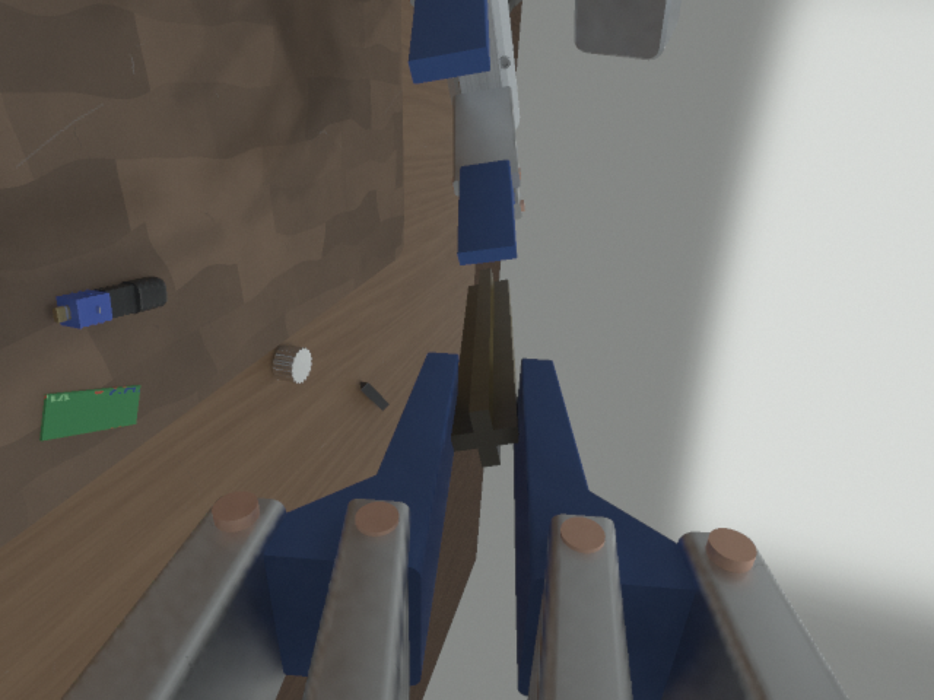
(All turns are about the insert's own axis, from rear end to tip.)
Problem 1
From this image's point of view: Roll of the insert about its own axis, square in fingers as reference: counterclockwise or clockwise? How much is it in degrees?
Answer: counterclockwise, 14°
